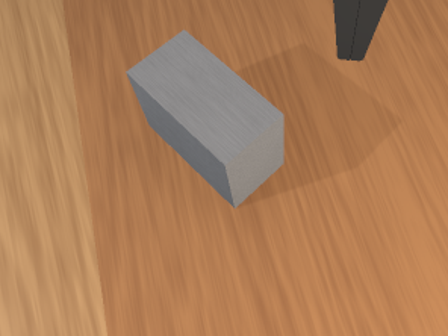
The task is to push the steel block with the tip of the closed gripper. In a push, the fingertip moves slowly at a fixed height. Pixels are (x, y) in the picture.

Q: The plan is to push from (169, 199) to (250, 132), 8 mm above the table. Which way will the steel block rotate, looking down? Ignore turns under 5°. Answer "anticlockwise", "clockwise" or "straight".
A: anticlockwise
